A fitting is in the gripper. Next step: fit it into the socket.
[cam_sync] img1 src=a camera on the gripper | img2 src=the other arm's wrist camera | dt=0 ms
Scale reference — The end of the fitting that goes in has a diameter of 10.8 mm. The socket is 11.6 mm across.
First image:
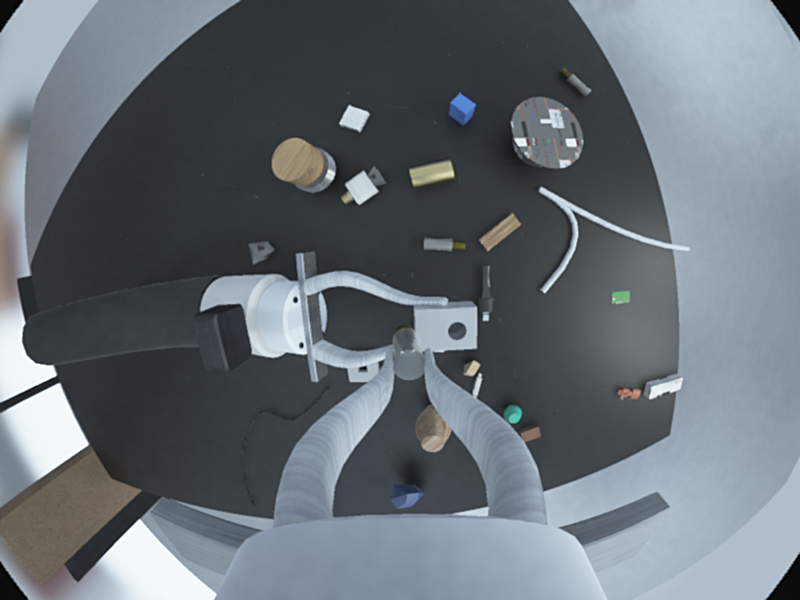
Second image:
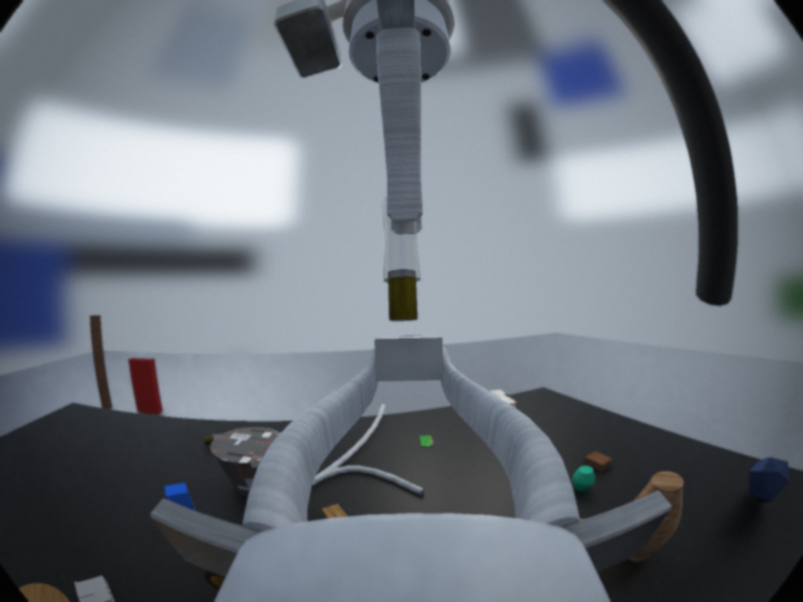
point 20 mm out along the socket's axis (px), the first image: (463, 342)
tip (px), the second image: (403, 320)
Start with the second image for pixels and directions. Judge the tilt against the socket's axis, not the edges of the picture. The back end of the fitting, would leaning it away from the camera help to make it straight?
No
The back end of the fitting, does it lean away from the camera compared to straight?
Yes
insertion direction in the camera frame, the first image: [0.03, -0.19, 0.98]
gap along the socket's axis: 6.8 mm
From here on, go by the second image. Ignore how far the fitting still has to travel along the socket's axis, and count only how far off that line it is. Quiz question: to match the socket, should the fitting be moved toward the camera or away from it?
Away from it
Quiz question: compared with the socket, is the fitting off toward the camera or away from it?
Toward it
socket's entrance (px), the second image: (410, 336)
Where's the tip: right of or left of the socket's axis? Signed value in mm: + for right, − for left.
-2.9
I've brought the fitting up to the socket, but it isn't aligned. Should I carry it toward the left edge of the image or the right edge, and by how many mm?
The right edge, 2.9 mm
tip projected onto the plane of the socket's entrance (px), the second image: (403, 338)
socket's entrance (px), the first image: (457, 331)
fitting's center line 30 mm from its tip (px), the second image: (400, 242)
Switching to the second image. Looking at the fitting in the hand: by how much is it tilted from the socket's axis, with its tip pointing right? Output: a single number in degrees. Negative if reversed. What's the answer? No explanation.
1
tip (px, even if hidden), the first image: (405, 332)
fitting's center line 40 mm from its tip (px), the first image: (408, 358)
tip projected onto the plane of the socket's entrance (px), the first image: (405, 329)
